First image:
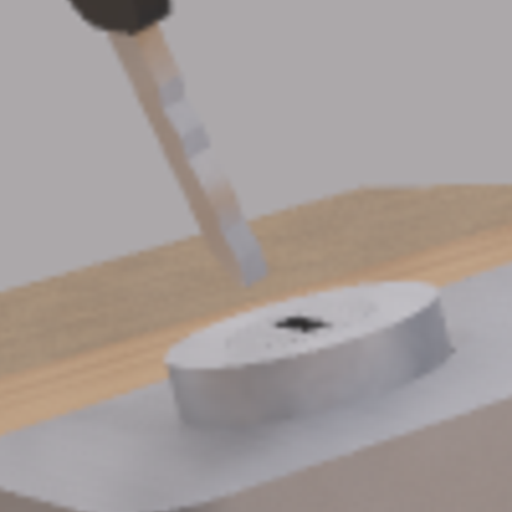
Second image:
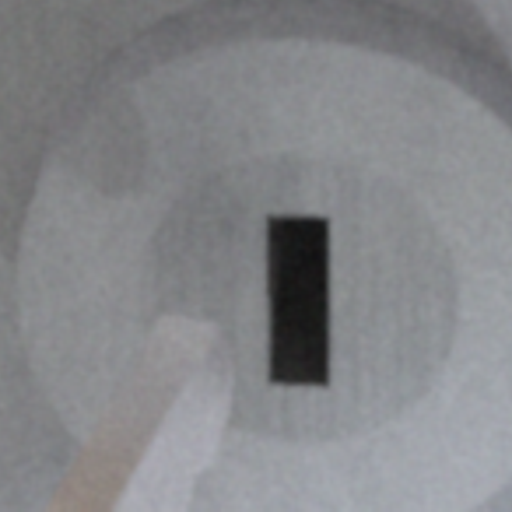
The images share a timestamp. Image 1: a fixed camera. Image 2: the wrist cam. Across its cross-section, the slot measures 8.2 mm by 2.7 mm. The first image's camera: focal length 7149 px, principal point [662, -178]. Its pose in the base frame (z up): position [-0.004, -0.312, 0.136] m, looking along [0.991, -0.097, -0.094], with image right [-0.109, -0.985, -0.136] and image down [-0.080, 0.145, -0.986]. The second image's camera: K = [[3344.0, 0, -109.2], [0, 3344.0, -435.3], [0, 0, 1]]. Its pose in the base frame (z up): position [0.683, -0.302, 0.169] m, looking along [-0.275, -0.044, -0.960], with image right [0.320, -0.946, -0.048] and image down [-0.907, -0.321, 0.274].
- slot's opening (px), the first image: [301, 324]
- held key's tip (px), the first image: [252, 279]
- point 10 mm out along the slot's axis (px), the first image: [274, 216]
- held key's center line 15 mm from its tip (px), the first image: [181, 129]
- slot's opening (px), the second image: [298, 300]
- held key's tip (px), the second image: [207, 369]
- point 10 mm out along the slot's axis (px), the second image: [289, 419]
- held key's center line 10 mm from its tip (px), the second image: [139, 490]
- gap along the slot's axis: 5.3 mm
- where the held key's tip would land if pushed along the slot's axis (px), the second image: [215, 308]
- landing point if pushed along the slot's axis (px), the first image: [267, 337]
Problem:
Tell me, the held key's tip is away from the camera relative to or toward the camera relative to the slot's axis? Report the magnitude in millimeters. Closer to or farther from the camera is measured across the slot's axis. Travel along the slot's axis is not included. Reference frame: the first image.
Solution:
1.8 mm toward
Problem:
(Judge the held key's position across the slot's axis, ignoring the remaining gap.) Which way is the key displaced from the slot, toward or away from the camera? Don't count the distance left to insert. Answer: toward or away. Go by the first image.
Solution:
toward
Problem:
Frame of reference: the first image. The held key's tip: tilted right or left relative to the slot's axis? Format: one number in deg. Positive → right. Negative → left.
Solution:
11
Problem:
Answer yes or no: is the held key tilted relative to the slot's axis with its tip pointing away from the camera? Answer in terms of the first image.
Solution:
yes
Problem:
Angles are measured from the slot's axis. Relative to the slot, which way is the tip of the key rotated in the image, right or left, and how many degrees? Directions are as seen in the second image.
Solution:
Right, 12 degrees
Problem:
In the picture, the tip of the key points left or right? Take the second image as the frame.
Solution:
right
